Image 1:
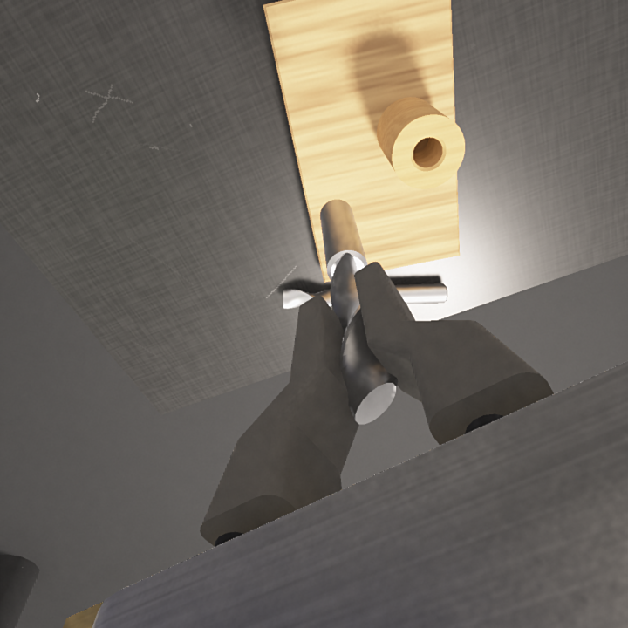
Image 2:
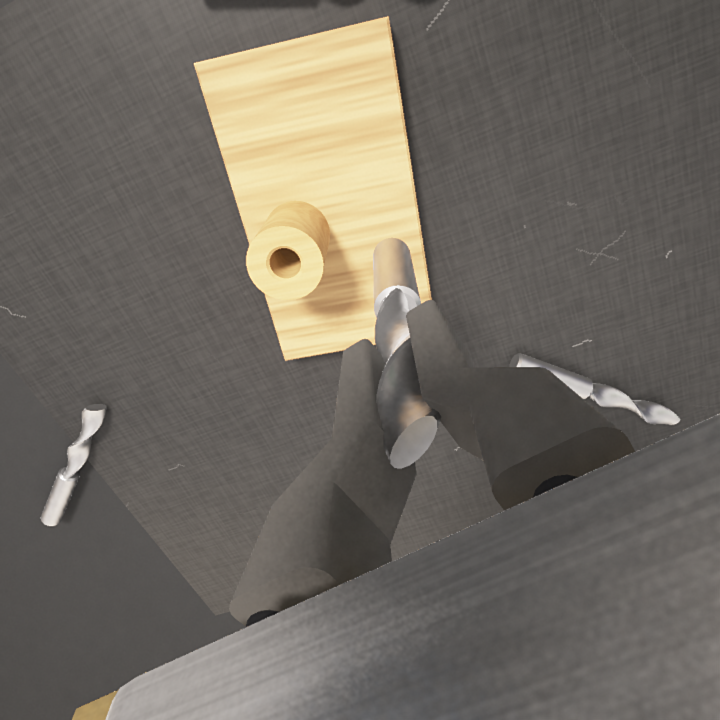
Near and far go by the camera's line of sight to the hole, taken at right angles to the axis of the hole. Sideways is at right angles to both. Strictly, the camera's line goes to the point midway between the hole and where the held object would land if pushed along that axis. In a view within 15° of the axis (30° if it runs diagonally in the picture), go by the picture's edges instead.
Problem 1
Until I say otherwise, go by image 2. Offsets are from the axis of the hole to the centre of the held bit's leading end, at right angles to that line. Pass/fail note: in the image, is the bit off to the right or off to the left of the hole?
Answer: Off to the right
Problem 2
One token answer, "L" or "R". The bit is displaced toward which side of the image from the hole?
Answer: R
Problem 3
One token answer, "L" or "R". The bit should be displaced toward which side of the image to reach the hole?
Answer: L
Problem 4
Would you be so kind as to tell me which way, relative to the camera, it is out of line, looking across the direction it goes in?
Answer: Toward the camera
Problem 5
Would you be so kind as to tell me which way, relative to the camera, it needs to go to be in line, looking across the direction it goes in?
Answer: Away from the camera
